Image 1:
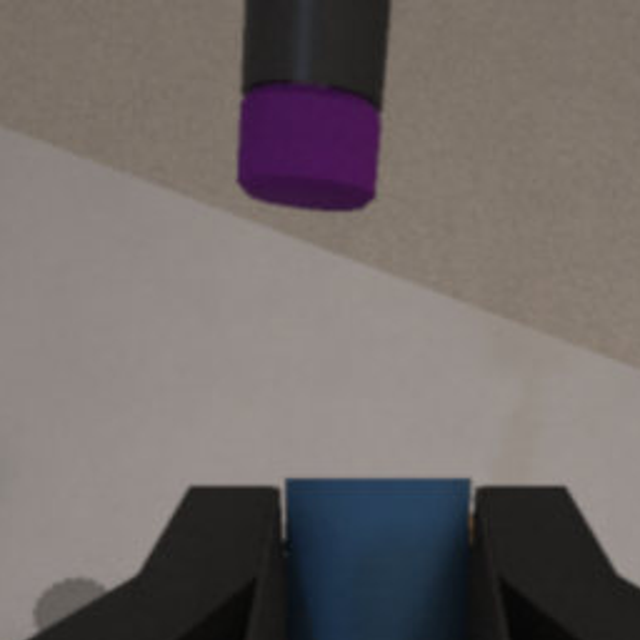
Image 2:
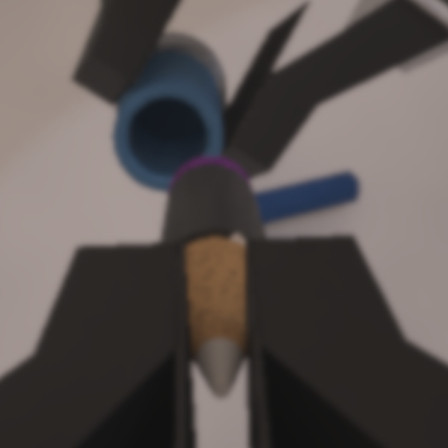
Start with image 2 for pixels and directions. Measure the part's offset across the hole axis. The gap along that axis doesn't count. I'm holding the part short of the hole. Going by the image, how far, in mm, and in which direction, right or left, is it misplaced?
7.6 mm, right
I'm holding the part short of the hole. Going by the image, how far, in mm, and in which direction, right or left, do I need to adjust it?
7.6 mm, left
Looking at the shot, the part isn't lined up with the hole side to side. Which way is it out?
Right
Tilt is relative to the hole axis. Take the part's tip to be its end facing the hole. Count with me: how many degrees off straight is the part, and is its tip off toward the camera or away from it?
9 degrees, away from the camera.
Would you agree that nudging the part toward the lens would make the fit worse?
No
